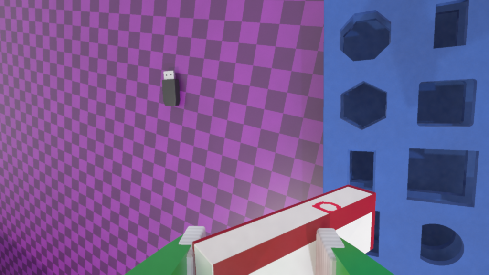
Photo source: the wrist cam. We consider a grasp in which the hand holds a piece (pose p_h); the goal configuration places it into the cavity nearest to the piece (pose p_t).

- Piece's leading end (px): (360, 215)
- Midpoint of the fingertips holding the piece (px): (260, 254)
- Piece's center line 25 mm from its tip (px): (320, 235)
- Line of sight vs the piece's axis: 39°
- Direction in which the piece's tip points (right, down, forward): [0.83, -0.12, 0.55]
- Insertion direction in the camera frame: [0.45, -0.14, 0.88]
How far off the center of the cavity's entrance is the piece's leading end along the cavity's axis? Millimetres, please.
Can't tell exactly from nearly end-on: probably 60 to 80 mm. A look from the side would settle it.
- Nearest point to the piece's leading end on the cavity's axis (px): (351, 214)
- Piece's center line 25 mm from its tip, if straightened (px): (356, 246)
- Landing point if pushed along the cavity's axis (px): (367, 170)
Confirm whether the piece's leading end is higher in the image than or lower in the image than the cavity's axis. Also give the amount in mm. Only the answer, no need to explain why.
0.6 mm higher
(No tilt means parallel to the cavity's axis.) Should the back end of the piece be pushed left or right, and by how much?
Right, 29°
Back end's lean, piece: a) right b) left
b
